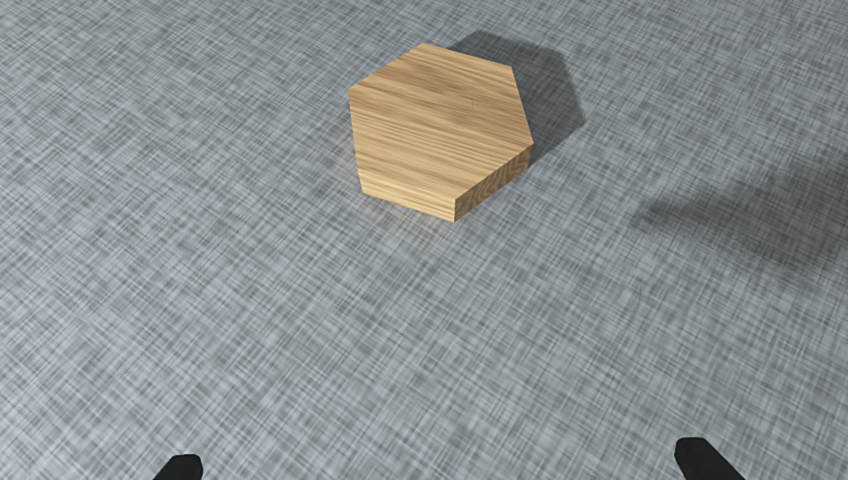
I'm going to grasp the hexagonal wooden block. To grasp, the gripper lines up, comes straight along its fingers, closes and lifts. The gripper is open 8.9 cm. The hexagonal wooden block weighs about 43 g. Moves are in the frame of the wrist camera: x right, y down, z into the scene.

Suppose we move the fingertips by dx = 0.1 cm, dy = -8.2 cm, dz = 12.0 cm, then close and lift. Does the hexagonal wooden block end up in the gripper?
Yes.

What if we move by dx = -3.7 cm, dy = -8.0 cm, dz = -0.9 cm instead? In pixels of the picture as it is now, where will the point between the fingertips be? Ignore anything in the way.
(222, 13)
